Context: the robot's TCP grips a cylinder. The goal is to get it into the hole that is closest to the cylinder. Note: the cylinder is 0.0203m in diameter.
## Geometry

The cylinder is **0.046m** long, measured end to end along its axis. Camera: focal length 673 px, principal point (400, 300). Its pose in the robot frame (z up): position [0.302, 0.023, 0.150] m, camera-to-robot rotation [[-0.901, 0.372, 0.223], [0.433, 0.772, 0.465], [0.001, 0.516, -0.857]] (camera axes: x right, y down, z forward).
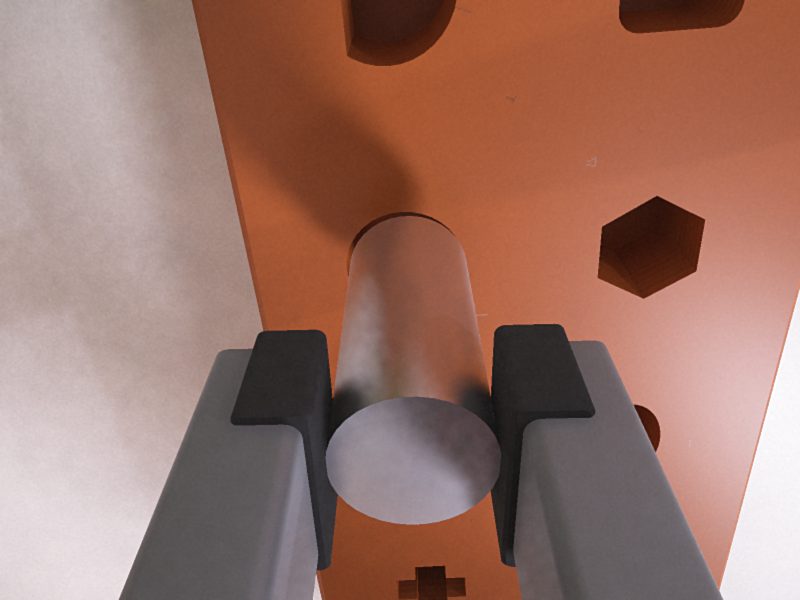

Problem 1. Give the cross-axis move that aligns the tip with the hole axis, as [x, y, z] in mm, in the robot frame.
[2.5, 4.2, 0.0]
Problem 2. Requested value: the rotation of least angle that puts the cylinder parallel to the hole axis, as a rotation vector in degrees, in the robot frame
[0, 0, 0]
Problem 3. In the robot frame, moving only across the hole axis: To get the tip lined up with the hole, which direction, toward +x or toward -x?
+x
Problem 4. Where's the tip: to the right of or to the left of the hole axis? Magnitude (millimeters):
1 mm right
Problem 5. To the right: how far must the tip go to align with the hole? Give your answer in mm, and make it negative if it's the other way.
-1
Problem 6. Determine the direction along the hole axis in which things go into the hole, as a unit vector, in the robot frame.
[0.00, 0.00, -1.00]
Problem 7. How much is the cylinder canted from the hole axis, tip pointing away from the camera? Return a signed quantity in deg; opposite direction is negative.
-1
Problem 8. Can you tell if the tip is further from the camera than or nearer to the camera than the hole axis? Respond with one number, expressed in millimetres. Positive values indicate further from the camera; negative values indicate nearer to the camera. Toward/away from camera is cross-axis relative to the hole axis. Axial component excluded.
-5
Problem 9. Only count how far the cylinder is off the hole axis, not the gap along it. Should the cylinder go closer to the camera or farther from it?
Farther
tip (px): (408, 269)
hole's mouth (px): (405, 266)
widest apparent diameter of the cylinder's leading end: 116 px
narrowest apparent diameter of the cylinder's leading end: 101 px
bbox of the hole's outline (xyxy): [346, 211, 463, 315]
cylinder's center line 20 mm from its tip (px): (410, 334)
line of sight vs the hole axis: 28°
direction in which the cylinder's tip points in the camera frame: [0.00, -0.52, 0.85]
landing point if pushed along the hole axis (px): (407, 243)
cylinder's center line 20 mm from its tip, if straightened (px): (410, 333)
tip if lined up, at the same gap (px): (405, 293)
